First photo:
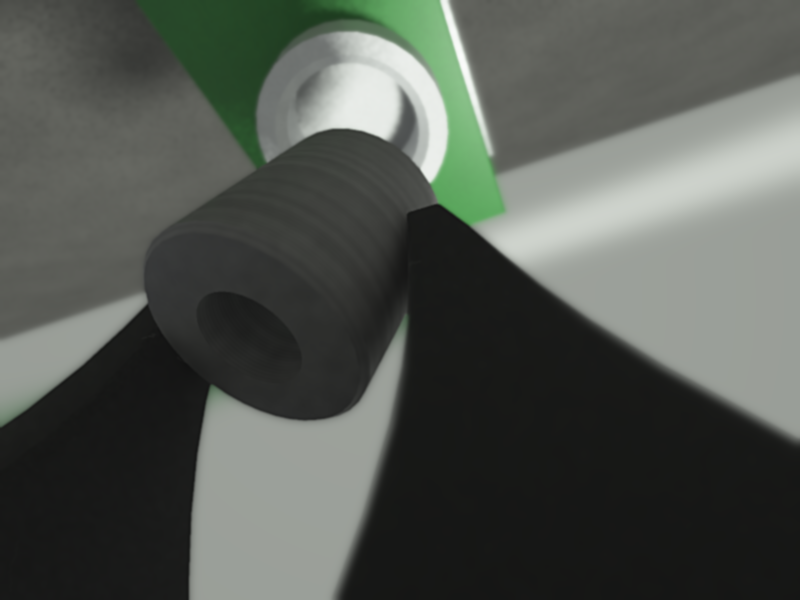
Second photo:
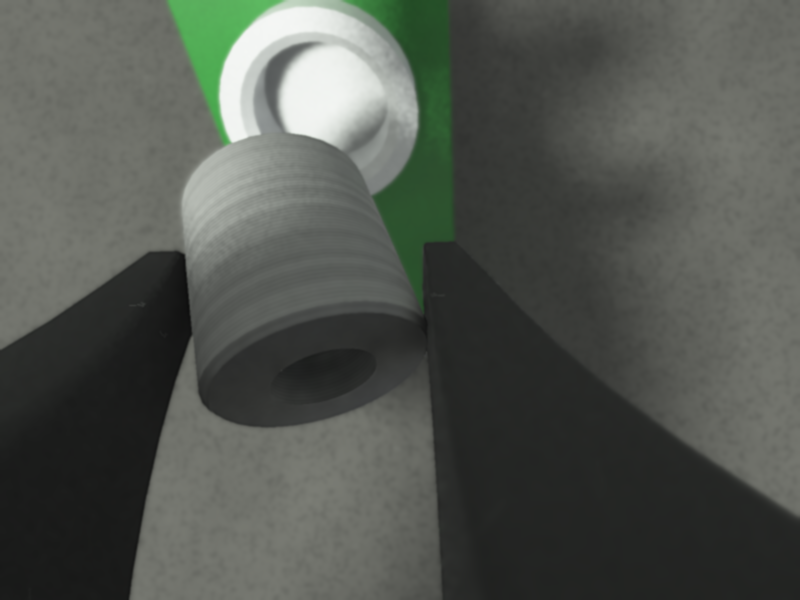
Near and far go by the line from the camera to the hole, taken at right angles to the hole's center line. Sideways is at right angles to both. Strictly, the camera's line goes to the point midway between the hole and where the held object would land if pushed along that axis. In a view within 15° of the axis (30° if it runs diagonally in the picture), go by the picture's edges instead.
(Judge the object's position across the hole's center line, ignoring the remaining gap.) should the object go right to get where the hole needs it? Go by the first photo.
no
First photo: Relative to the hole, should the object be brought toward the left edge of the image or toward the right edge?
It should be brought toward the left edge.
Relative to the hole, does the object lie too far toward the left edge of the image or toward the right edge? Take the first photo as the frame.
It lies too far toward the right edge.
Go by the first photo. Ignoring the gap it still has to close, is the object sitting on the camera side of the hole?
Yes
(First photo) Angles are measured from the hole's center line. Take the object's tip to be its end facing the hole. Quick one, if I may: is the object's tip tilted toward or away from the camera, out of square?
Away
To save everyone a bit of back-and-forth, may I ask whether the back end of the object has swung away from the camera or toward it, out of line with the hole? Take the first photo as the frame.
Toward
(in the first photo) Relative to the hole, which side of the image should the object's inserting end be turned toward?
Left
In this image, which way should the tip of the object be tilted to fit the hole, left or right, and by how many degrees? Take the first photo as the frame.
Left, 21.0 degrees
